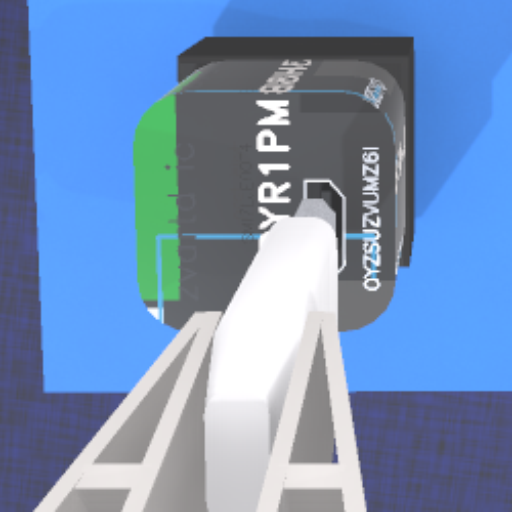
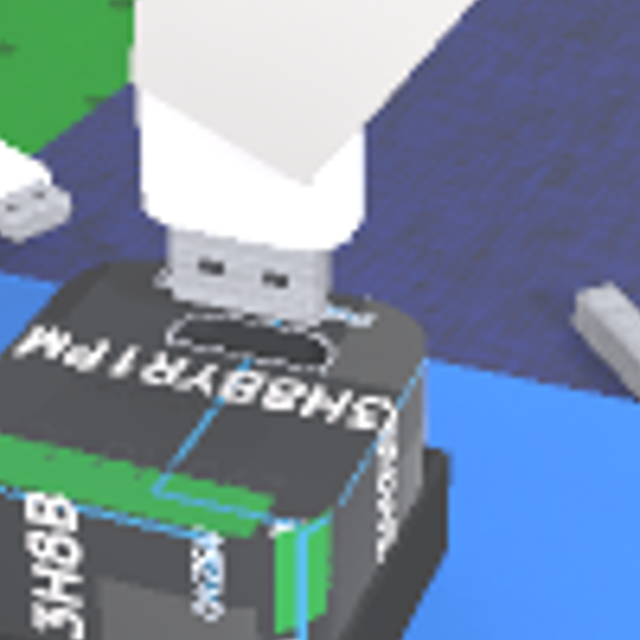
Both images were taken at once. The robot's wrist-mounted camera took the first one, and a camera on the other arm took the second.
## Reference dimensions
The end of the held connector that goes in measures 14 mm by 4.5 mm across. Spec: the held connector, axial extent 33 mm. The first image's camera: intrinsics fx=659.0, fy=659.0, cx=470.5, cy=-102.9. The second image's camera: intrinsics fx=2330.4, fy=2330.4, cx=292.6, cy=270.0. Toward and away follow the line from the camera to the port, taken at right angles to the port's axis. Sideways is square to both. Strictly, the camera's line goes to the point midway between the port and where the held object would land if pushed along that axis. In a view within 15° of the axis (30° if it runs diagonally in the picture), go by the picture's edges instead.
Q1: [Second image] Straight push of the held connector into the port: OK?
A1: Yes. It's lined up and straight, so push it straight in.
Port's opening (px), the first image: [324, 231]
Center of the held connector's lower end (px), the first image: [320, 246]
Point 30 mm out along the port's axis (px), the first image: [259, 400]
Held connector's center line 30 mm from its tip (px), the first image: [247, 433]
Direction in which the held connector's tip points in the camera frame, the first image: [0.00, -0.06, 1.00]
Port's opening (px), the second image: [254, 339]
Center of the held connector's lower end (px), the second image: [253, 301]
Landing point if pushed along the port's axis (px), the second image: [254, 338]
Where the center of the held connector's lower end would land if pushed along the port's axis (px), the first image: [326, 230]
